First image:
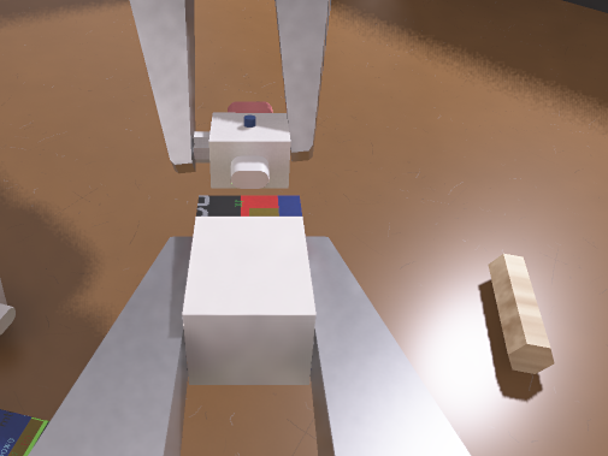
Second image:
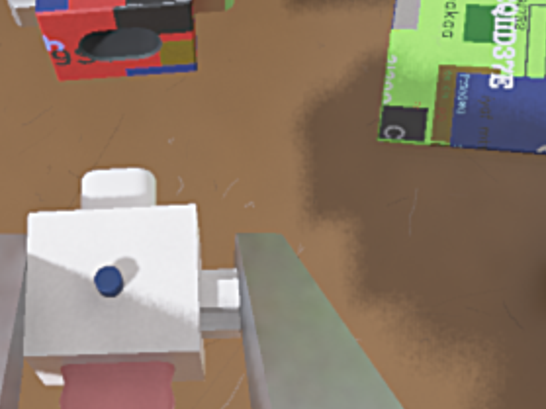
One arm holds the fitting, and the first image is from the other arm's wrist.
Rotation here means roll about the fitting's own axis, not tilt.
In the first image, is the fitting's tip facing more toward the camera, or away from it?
Toward

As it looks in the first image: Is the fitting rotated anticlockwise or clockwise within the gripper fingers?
Clockwise

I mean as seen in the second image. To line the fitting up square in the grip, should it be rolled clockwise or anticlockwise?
Clockwise
